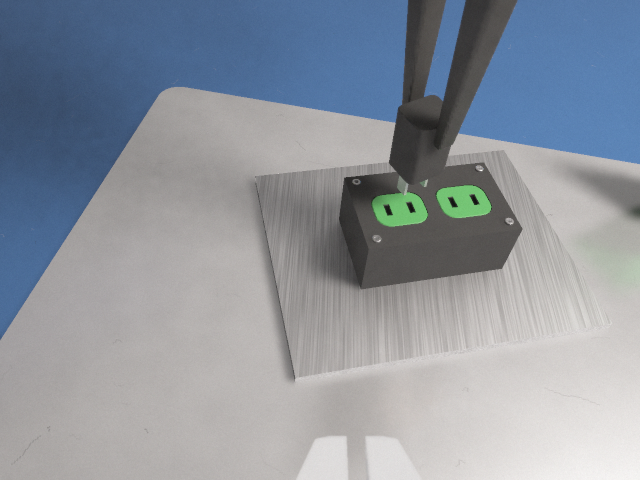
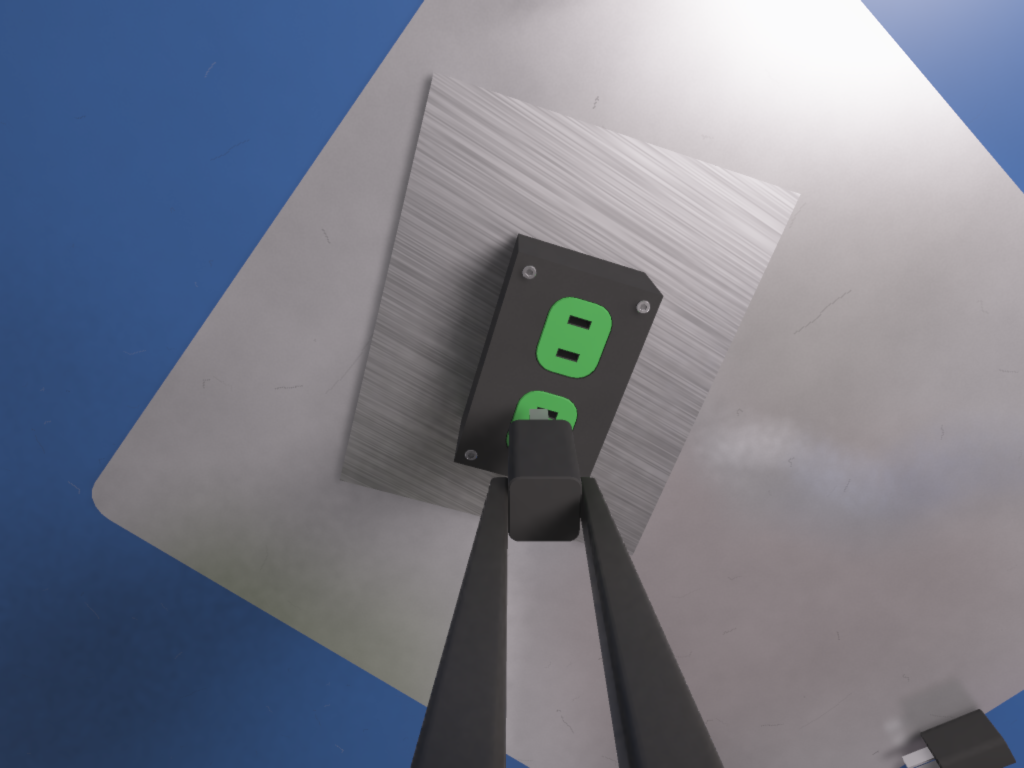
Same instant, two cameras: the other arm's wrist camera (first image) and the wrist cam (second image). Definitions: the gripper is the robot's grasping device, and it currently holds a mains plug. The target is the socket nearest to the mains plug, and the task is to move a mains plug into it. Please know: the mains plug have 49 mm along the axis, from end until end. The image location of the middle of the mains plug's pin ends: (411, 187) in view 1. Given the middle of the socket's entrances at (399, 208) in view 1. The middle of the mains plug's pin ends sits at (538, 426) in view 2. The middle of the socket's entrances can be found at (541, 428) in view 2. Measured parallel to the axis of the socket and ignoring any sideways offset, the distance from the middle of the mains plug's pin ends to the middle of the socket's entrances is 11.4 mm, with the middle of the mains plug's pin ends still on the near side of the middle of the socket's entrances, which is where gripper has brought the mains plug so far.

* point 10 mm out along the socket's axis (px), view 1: (402, 195)
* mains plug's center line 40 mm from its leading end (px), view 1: (424, 127)
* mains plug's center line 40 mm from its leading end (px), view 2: (543, 492)
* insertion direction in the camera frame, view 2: [0.01, -0.39, 0.92]
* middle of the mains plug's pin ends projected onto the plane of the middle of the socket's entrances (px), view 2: (537, 412)
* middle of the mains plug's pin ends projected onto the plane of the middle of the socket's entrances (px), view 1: (407, 202)
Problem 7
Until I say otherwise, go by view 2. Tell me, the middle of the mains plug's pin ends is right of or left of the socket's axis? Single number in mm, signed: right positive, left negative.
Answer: -1
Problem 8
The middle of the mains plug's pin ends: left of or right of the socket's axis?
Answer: left
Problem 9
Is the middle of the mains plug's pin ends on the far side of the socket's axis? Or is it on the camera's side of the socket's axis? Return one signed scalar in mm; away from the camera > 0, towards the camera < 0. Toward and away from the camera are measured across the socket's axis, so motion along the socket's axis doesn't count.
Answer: -7
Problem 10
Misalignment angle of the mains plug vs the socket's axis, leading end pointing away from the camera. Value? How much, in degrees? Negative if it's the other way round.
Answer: -2.3
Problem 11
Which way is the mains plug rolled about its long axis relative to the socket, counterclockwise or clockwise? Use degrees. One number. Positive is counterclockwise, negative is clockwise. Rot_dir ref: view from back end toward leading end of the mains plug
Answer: 16.9
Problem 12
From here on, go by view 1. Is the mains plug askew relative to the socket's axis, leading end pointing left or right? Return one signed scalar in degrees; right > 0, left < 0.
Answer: 1.4
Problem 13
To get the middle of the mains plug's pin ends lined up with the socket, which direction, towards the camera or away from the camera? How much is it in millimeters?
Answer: towards, 6 mm
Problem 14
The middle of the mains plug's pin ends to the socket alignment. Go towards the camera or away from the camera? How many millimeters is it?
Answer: towards, 6 mm
